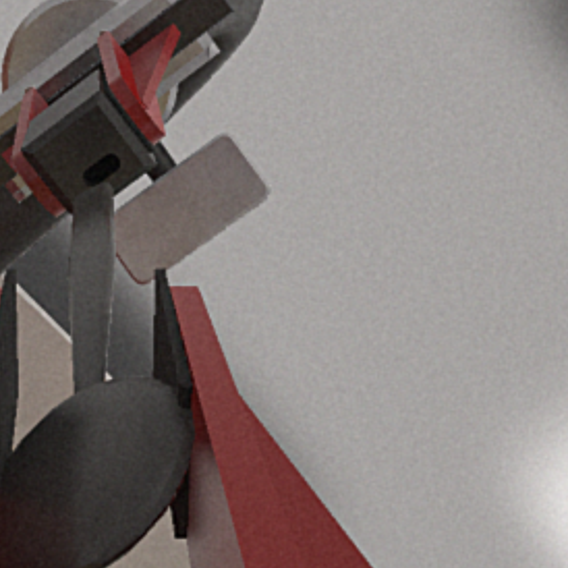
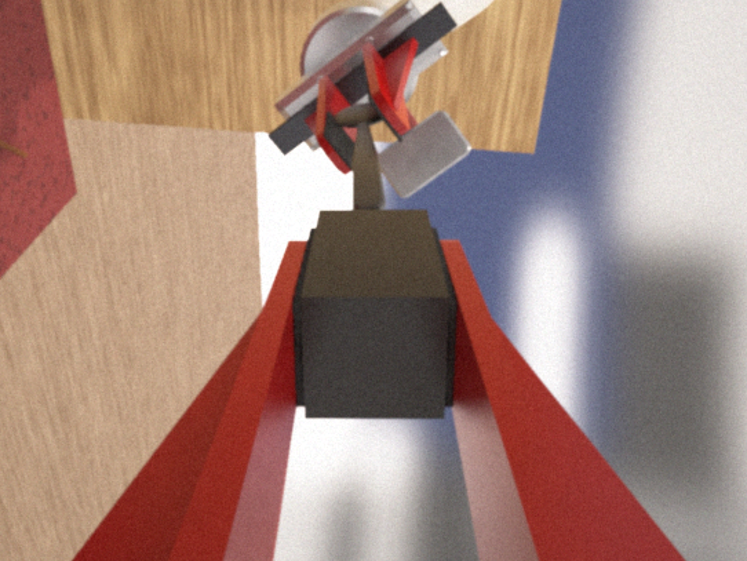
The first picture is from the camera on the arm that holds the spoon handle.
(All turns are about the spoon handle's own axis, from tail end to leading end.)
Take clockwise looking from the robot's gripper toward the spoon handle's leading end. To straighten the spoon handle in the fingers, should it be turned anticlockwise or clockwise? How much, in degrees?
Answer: clockwise, 28°
